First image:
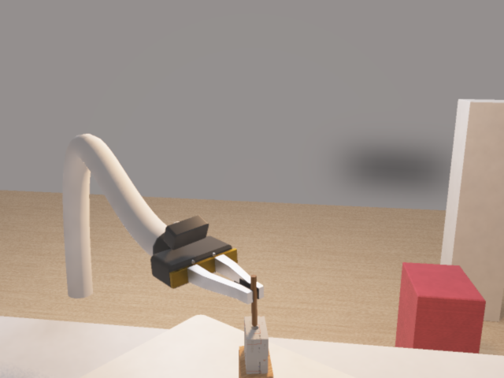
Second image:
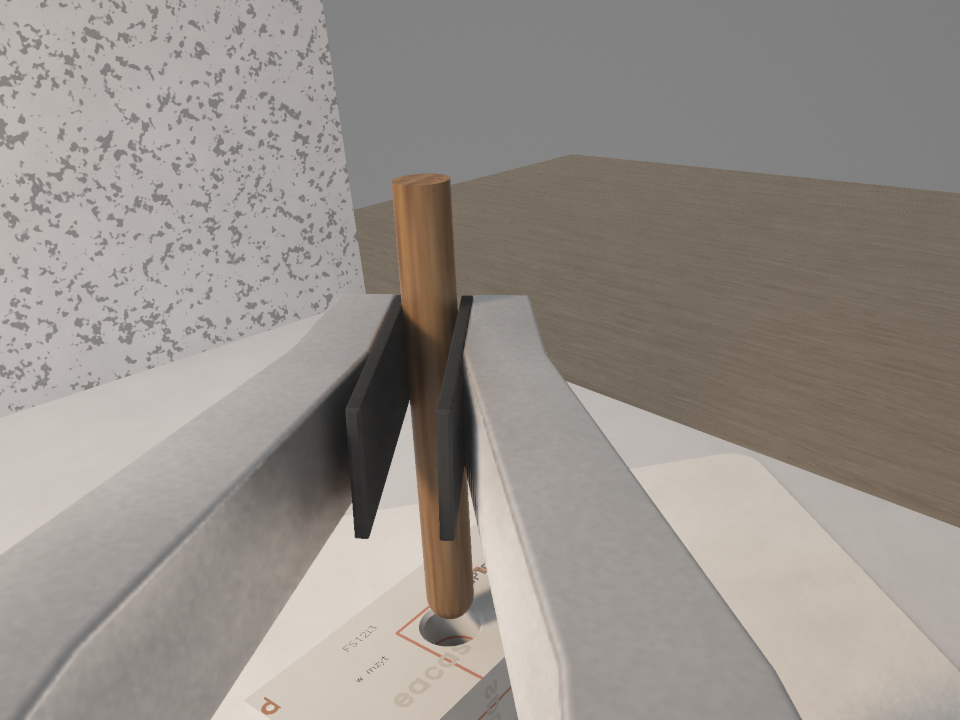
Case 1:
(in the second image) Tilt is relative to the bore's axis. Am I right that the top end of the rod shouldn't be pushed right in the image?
Yes
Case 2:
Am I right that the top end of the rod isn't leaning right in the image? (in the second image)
No
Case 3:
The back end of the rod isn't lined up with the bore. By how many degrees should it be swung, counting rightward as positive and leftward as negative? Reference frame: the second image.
-3°
